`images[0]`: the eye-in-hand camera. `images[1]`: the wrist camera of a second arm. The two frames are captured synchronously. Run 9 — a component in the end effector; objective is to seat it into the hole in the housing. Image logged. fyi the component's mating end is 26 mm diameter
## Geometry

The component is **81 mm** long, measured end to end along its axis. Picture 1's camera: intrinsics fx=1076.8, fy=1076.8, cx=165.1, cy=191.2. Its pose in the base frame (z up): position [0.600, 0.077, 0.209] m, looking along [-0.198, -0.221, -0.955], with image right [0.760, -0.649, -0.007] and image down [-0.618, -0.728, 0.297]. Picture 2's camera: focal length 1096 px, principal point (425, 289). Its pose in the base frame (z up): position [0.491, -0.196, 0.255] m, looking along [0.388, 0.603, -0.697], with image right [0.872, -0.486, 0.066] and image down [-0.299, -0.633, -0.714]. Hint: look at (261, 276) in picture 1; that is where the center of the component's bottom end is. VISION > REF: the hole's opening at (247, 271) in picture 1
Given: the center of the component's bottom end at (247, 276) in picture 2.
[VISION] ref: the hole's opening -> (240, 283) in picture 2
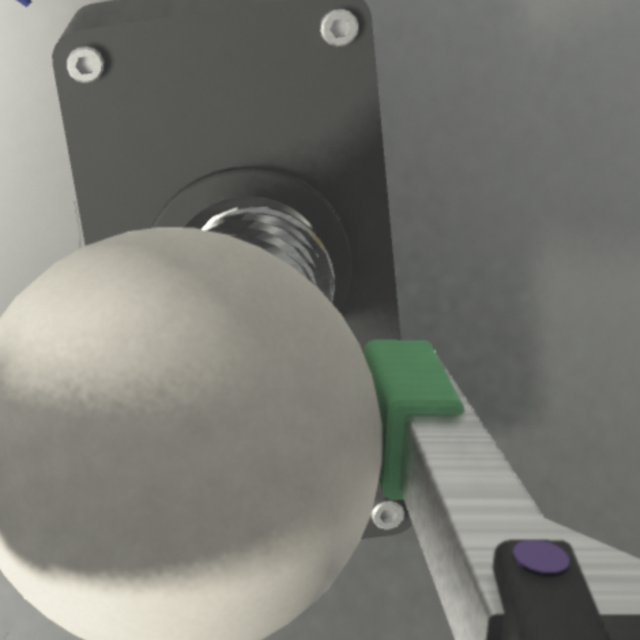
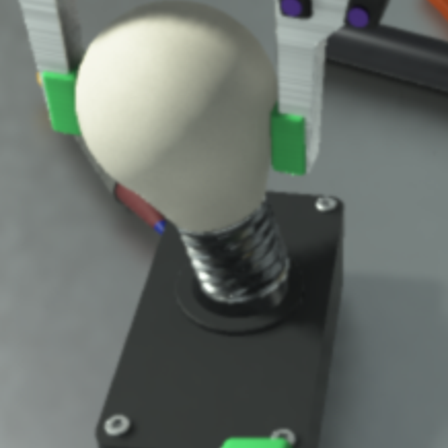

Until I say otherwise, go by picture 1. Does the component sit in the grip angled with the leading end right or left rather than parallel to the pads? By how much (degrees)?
15 deg right
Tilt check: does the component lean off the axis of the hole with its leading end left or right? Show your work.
Leading end at (261, 276)
50 mm back along its center line: (185, 410)
If it were straight, that would be at (292, 426)
The difference has a component of 102.9 px left
At about 8.01 px/mm, that's 102.9 / 8.01 = 12.8 mm
Its back end leans asin(12.8 / 50) = 15° that way, so its leading end points right
Final answer: right
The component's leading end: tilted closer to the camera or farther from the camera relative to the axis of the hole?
farther
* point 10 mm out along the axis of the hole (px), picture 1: (251, 293)
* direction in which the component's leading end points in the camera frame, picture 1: [0.27, -0.26, 0.92]
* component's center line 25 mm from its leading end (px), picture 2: (219, 204)
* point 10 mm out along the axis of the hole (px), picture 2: (238, 257)
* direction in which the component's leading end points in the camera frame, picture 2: [0.19, 0.75, 0.63]
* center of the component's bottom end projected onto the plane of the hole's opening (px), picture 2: (247, 284)
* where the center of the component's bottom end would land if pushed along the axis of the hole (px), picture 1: (259, 269)
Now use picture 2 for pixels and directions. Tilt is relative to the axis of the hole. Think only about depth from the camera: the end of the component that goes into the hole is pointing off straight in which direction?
Toward the camera
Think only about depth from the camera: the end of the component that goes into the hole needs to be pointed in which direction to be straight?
Away from the camera
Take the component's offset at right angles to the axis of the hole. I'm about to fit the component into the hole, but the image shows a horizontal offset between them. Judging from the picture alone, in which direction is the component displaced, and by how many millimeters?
Right, 2.1 mm.
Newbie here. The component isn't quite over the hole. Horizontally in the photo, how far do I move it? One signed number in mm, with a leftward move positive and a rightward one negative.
+2.1 mm
